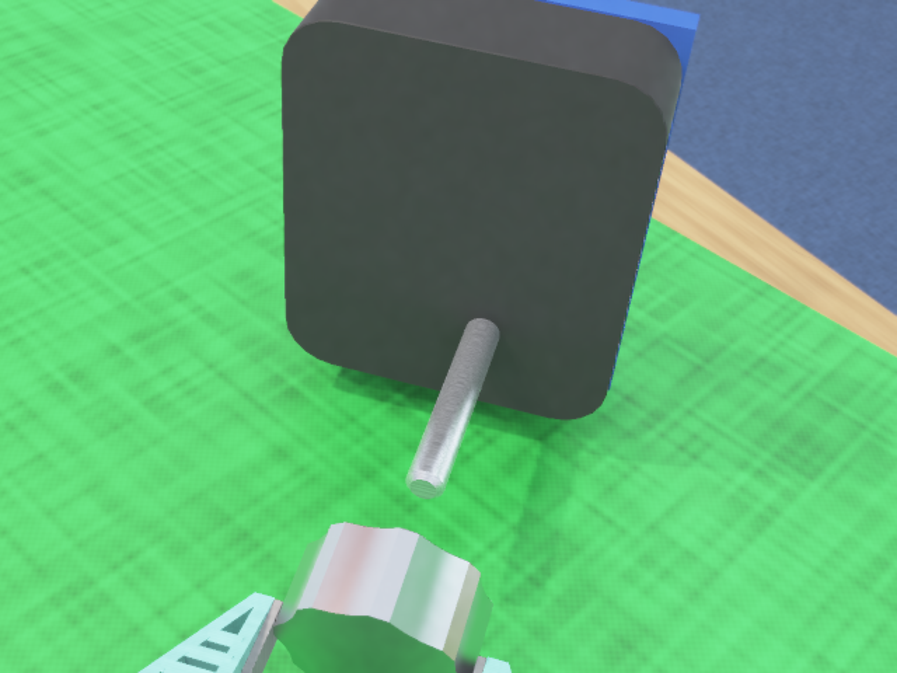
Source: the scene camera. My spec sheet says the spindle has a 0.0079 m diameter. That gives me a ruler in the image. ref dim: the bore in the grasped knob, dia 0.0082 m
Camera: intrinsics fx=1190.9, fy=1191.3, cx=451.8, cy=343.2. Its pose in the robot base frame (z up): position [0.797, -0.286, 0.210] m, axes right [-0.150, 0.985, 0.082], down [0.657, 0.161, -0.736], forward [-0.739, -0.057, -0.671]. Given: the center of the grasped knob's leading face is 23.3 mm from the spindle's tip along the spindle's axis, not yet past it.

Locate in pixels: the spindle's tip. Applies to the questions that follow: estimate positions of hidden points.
(423, 489)
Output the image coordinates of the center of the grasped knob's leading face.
(399, 576)
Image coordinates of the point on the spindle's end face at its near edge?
(426, 480)
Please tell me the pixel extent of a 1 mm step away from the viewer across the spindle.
3.3
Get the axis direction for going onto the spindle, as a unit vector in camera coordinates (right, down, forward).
[0.26, -0.64, 0.73]
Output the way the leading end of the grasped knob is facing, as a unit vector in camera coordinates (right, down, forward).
[0.27, -0.74, 0.62]
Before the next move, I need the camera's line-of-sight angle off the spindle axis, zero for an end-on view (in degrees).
50 degrees
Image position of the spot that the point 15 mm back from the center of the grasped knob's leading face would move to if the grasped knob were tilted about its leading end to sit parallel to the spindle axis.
(374, 645)
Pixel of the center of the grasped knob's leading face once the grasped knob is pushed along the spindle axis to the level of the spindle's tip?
(434, 482)
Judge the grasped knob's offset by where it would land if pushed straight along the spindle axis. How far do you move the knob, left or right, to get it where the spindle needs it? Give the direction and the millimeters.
2 mm left
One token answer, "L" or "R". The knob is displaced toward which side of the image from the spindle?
R
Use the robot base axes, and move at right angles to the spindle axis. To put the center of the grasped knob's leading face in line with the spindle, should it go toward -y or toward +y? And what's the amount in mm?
-y, 2 mm
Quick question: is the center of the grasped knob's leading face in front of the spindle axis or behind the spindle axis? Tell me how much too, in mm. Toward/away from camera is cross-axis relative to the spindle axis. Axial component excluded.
in front, 3 mm
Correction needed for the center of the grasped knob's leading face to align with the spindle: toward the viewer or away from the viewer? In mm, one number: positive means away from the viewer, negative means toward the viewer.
3
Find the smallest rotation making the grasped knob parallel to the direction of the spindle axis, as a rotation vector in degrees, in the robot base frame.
[-1, -9, 0]
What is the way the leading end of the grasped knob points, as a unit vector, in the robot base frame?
[-0.98, 0.11, 0.15]
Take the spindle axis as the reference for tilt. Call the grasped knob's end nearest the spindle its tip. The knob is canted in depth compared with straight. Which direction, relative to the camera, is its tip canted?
Toward the camera
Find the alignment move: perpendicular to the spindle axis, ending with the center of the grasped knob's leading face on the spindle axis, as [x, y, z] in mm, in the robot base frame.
[-0.2, -2.1, -2.7]
